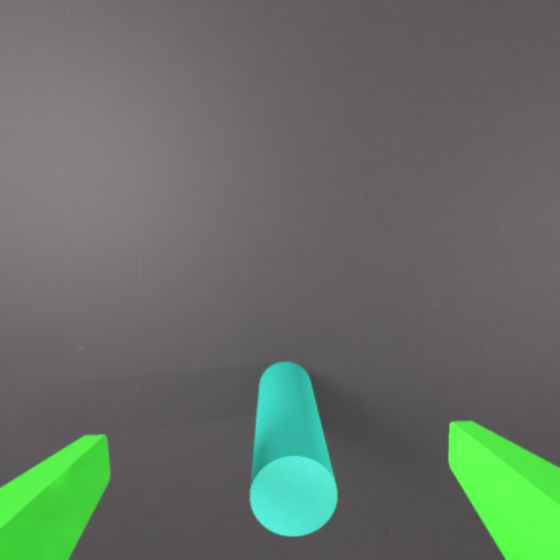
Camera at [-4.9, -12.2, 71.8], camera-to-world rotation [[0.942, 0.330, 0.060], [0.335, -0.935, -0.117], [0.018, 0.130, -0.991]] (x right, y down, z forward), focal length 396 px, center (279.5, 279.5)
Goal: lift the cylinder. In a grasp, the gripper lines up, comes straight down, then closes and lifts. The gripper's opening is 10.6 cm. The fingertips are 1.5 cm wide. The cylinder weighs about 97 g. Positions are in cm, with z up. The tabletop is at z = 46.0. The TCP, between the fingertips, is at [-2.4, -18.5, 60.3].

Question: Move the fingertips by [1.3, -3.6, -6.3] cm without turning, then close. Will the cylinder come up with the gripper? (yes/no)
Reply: yes
